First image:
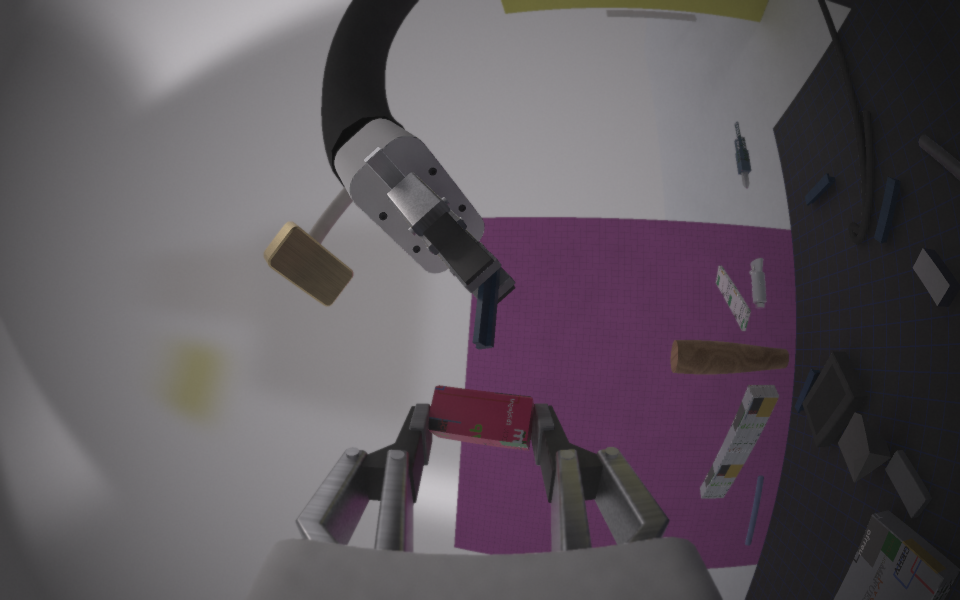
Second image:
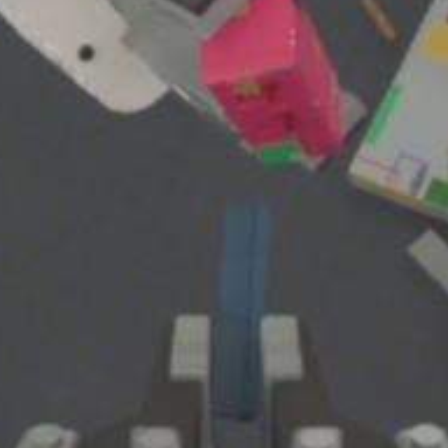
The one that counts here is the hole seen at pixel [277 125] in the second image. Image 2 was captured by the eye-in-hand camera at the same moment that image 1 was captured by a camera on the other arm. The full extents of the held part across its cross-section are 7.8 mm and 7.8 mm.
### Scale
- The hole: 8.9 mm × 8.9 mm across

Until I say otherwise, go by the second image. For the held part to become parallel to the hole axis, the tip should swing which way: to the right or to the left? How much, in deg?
3.9 deg left
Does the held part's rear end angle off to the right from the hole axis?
no
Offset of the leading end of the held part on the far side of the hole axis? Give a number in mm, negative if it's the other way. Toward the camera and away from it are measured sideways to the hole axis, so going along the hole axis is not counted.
-5.3
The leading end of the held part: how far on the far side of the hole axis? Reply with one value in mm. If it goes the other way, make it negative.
-5.3
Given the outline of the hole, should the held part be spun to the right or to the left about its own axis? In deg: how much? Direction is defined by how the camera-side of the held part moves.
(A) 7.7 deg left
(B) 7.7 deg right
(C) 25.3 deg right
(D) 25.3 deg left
D
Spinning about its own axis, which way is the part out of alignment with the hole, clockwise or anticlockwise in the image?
It's out clockwise.
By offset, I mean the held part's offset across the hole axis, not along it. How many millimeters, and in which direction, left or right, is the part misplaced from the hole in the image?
6.3 mm, left
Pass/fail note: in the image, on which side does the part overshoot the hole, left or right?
Left
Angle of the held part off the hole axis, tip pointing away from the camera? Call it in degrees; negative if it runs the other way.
3.4
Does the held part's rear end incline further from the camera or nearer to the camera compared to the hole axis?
nearer
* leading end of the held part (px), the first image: (480,345)
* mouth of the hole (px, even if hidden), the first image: (490,396)
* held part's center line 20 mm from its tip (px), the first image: (485,302)
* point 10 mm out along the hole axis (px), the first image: (494,373)
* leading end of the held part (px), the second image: (246,209)
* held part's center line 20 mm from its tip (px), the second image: (239,311)
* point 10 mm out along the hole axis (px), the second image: (279,171)
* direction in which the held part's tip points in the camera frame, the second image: [0.07, -0.82, 0.56]
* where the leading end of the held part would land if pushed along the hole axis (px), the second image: (245,113)
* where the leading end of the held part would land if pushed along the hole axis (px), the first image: (472,391)
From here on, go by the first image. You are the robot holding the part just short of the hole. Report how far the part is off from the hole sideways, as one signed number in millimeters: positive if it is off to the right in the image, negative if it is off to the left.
-7.7 mm
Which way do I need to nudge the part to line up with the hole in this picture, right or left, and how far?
Right, 7.7 mm
